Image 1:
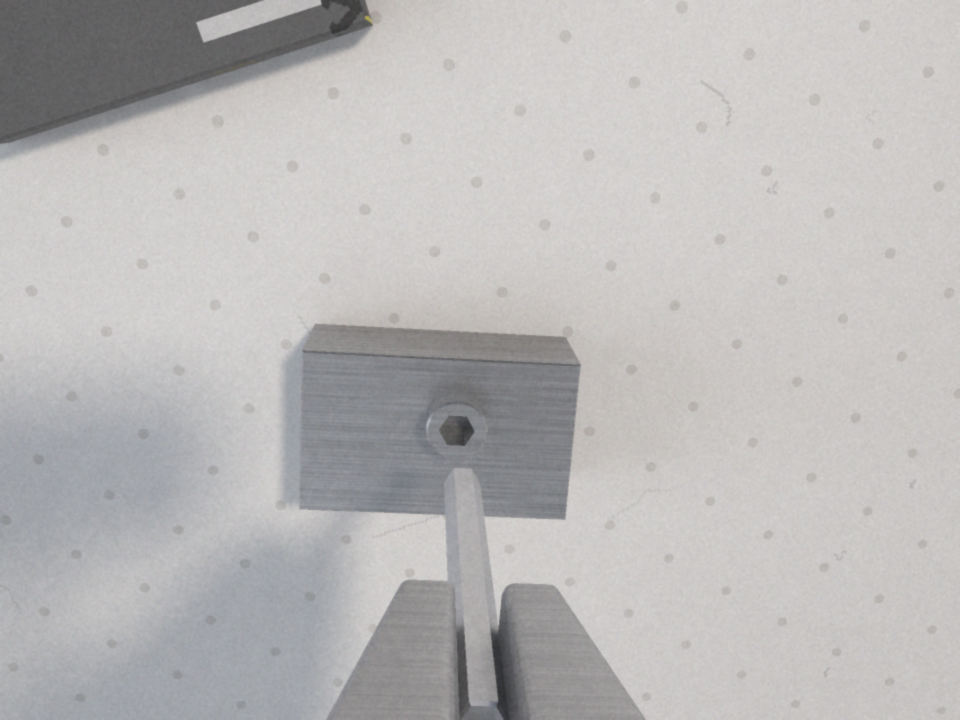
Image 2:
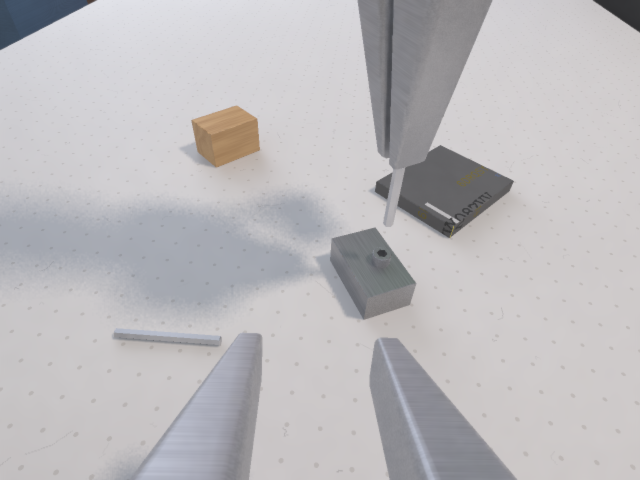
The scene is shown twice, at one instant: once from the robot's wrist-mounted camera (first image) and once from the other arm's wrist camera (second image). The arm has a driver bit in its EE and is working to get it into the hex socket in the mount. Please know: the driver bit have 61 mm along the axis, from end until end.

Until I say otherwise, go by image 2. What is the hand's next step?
It's lined up and straight, so guide it straight in.
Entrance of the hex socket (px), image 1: (456, 430)
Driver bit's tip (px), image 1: (462, 482)
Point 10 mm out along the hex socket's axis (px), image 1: (458, 450)
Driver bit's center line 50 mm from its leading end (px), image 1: (476, 661)
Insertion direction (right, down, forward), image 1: [-0.05, -0.28, 0.96]
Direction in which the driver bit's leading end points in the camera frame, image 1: [-0.05, -0.28, 0.96]
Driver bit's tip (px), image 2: (388, 224)
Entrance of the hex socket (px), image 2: (382, 253)
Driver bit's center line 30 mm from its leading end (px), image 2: (396, 181)
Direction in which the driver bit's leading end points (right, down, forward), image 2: [-0.03, 0.72, 0.69]
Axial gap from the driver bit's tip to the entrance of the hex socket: 23.8 mm
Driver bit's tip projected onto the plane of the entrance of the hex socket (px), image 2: (382, 253)
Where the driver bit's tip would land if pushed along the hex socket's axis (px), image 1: (457, 431)
